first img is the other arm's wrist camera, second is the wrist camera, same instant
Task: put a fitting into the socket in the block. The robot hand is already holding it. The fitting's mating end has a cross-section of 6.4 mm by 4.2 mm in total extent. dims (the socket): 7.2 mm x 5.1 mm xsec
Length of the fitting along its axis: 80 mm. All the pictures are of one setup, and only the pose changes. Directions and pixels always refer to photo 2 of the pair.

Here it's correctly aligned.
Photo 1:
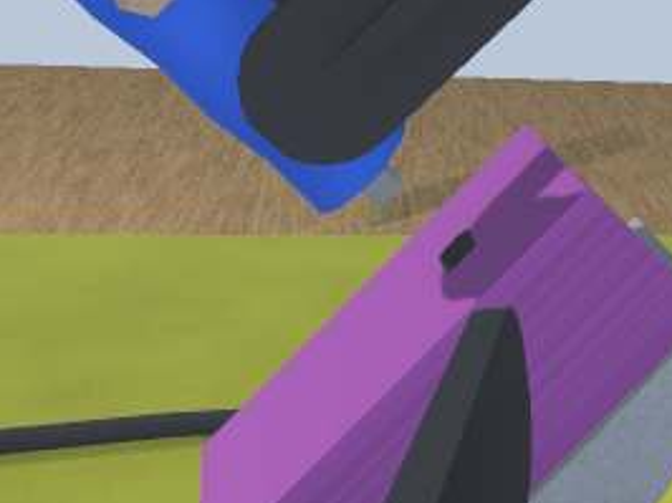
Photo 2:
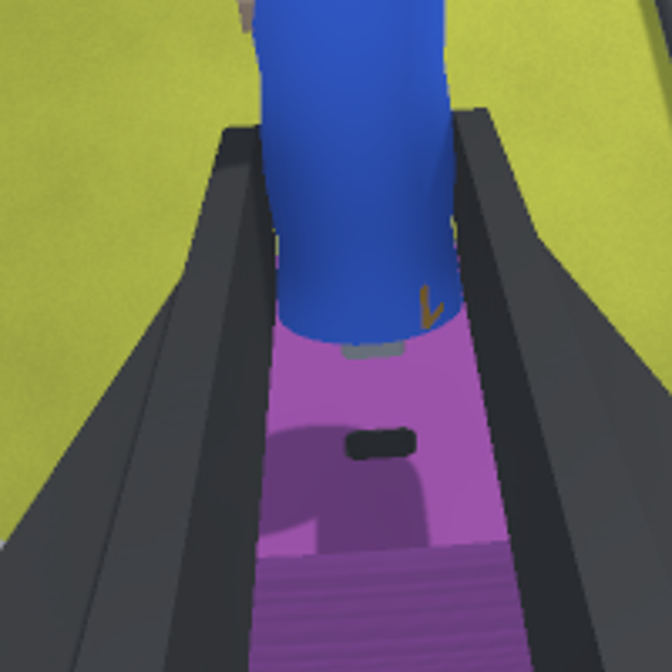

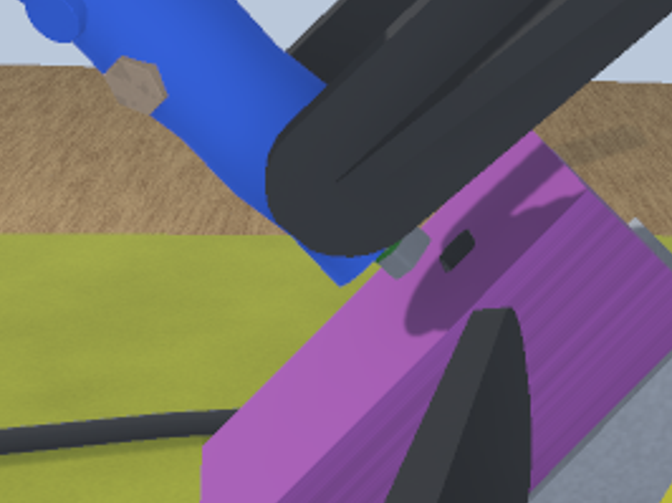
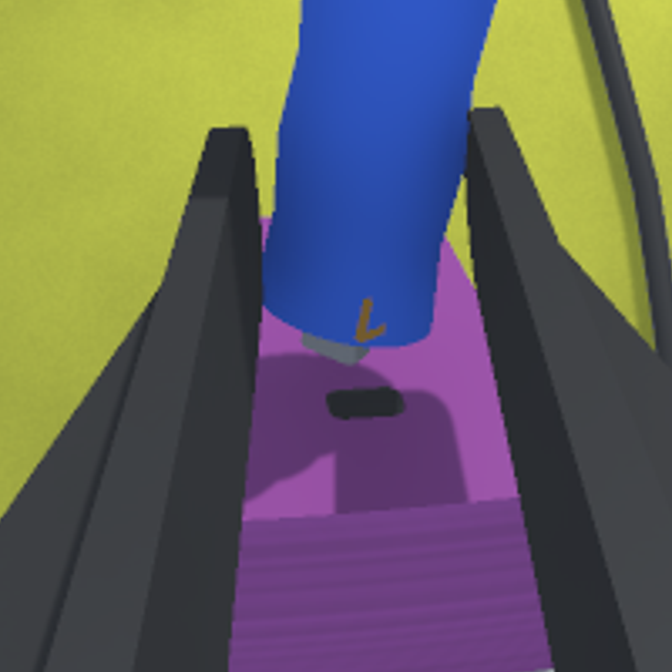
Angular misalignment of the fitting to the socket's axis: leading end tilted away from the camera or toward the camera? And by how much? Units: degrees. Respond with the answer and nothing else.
toward, 1°

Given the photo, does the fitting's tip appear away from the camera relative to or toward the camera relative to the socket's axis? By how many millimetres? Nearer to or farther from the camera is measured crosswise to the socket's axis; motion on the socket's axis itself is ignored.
away, 3.6 mm

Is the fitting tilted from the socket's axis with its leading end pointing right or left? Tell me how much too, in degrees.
left, 8°

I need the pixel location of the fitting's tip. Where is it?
(334, 348)

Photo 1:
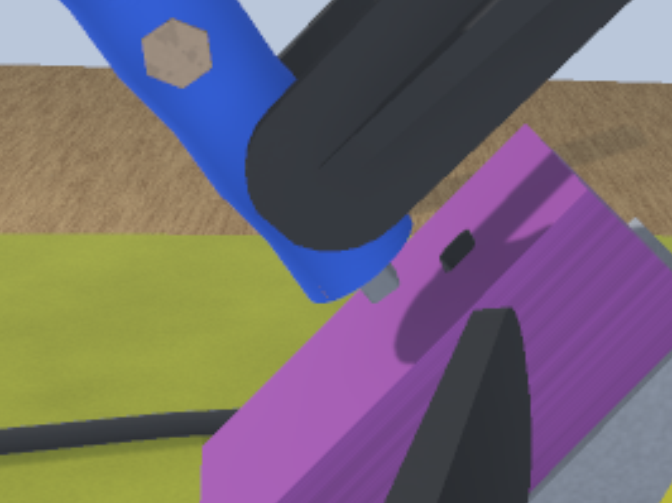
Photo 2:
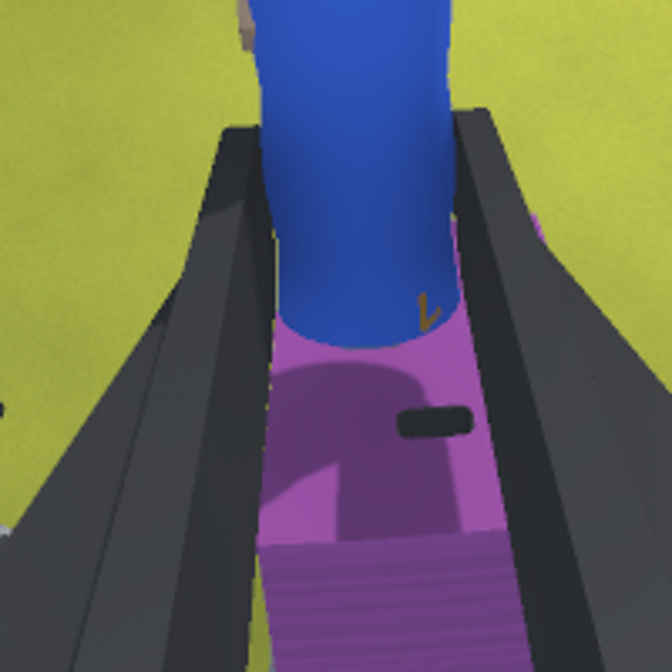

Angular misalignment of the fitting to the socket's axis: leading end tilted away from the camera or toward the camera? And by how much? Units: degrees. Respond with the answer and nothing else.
away, 9°

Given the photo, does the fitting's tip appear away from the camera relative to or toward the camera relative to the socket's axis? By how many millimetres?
away, 8.3 mm

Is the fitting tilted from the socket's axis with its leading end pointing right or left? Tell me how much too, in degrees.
left, 1°

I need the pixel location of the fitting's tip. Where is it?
(370, 336)

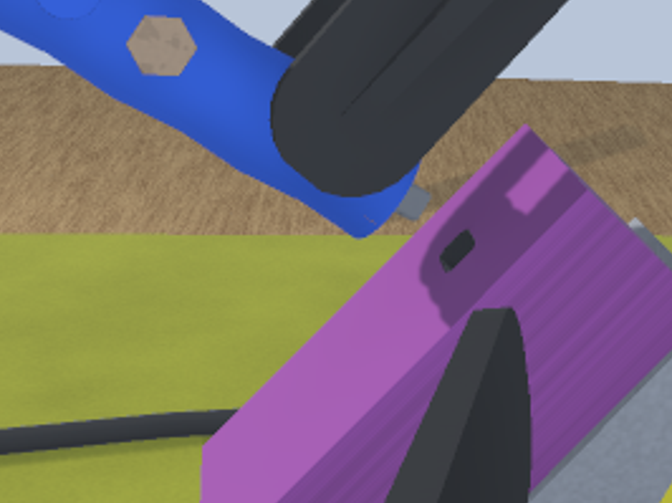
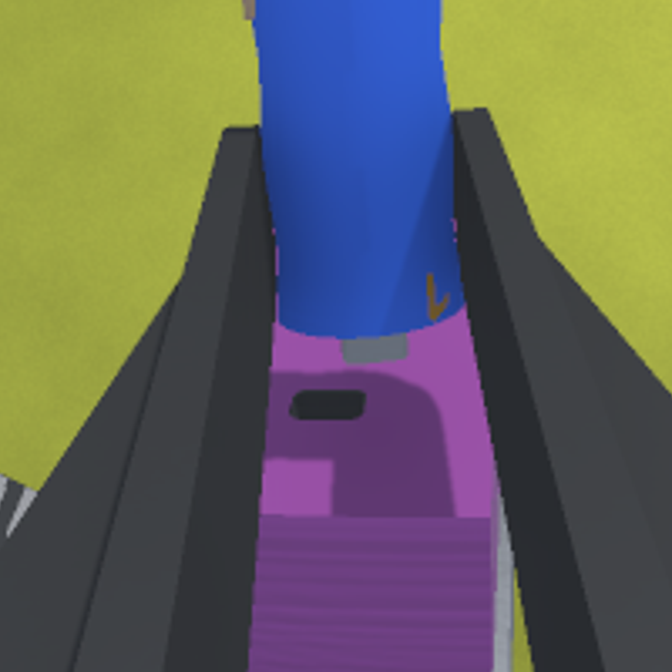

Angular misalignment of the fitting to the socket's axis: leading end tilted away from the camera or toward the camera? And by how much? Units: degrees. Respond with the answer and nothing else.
toward, 10°

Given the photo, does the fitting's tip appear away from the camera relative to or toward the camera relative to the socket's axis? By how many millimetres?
toward, 1.1 mm

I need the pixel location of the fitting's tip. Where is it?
(375, 354)
